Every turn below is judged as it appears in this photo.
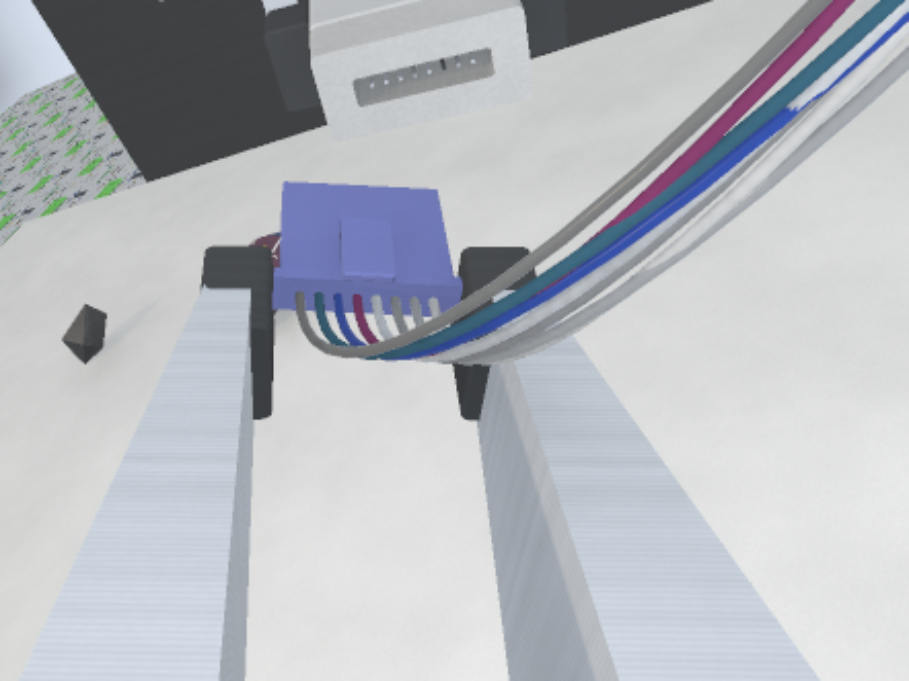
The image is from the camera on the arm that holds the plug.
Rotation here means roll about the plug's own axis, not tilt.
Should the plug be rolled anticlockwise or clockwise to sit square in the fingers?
anticlockwise
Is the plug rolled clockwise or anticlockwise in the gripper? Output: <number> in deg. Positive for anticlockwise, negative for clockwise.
-3
